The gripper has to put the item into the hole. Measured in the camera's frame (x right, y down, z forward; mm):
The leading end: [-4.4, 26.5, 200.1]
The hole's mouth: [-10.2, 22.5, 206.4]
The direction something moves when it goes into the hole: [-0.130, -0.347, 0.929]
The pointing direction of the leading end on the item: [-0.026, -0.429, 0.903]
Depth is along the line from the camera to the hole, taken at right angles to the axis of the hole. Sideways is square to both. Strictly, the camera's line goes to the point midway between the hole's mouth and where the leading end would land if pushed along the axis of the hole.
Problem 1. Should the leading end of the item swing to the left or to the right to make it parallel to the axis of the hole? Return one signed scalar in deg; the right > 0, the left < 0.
-7

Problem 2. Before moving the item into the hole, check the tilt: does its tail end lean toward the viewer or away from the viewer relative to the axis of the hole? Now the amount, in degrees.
away, 4 degrees

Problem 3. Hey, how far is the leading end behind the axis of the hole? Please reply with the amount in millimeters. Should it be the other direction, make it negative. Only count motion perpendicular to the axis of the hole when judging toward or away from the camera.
2.3

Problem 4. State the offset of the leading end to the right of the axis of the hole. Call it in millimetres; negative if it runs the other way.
4.5
